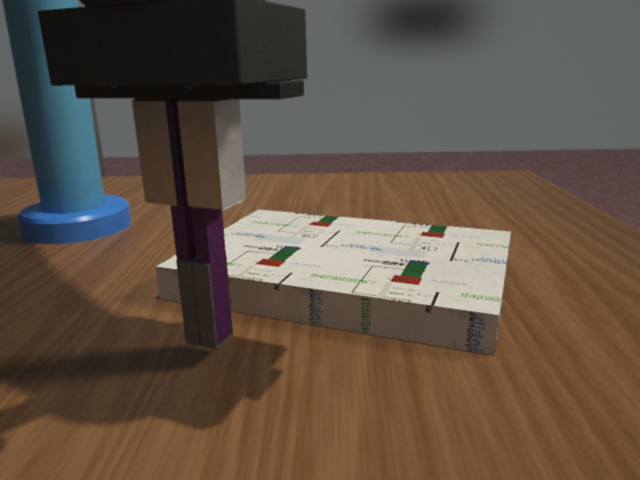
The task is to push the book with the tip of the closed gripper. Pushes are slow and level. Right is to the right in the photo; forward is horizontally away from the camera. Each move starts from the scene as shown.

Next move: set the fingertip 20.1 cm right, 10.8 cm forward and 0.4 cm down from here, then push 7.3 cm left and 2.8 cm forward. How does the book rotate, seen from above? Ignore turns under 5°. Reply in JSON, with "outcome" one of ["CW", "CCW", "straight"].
{"outcome": "CCW"}

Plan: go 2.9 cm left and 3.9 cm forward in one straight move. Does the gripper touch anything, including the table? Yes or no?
No

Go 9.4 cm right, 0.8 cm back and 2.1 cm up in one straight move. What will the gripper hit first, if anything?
Nothing

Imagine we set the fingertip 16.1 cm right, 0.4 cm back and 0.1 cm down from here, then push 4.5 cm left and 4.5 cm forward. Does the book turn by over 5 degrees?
No

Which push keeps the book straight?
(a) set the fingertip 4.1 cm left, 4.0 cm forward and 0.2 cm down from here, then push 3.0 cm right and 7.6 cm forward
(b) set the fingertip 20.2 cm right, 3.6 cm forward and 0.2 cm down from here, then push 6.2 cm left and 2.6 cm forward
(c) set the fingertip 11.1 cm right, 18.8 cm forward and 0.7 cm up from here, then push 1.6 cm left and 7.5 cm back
(b)

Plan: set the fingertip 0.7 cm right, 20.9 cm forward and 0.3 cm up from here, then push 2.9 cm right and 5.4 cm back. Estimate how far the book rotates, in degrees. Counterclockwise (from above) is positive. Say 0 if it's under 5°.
10

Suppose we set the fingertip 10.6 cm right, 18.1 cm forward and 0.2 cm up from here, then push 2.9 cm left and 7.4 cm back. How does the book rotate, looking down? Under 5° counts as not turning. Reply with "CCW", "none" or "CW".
none

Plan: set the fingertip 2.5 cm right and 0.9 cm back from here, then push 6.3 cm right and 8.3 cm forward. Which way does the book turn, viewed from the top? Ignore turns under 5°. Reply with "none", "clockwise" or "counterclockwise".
counterclockwise

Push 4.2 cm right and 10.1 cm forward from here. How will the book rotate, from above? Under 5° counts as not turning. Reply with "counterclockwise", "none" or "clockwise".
clockwise
